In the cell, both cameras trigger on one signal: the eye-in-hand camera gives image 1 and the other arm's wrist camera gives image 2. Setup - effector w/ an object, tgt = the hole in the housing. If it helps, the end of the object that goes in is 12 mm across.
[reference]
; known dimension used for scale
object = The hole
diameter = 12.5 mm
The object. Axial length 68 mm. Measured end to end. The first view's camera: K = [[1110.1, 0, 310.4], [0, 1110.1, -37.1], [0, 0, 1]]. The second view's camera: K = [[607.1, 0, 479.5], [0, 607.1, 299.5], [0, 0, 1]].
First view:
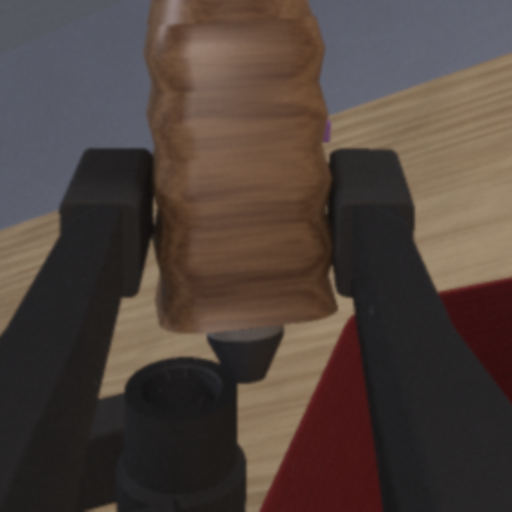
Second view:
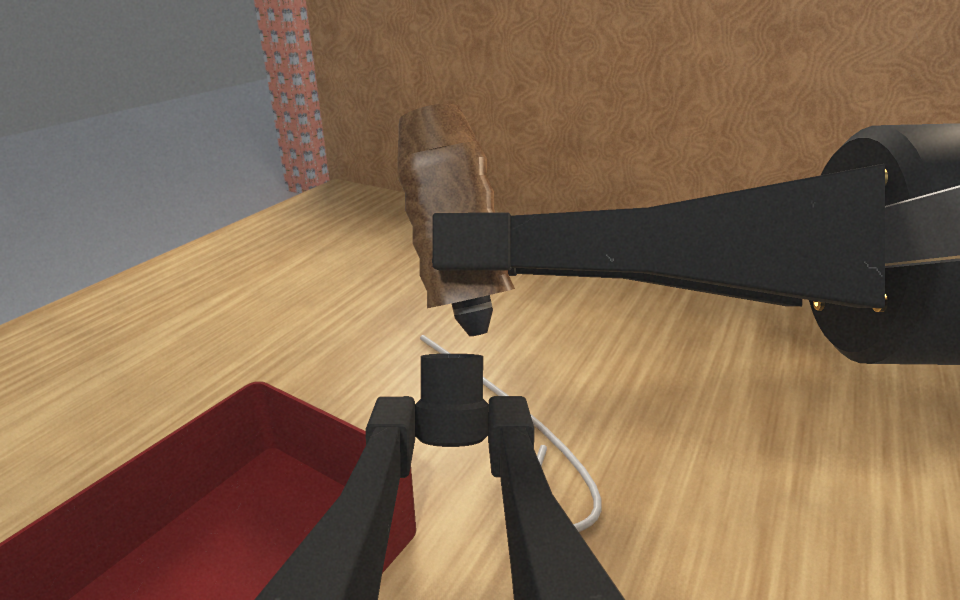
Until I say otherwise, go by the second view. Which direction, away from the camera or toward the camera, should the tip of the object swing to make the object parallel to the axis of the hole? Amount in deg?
Toward, 2°

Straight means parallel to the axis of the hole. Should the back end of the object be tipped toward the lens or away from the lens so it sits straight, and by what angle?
Away from the lens, 2°

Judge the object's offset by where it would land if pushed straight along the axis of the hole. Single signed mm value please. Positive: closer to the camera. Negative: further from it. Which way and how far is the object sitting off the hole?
-9.7

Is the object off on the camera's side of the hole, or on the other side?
the other side

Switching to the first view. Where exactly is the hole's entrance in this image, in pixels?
[181, 387]

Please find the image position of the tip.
[247, 377]

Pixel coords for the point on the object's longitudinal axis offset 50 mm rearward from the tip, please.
[231, 51]

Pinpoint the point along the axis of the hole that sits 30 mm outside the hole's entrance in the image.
[180, 210]

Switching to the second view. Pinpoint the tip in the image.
[478, 334]

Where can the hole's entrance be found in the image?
[451, 356]

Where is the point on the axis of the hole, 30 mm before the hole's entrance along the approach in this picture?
[452, 251]

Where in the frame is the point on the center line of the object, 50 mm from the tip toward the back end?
[442, 172]

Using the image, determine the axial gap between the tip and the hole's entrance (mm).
5.7 mm

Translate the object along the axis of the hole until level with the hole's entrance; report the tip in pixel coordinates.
[478, 353]

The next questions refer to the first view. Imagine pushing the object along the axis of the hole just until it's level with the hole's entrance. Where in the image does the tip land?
[247, 410]

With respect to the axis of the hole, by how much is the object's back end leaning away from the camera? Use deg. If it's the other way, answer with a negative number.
+13
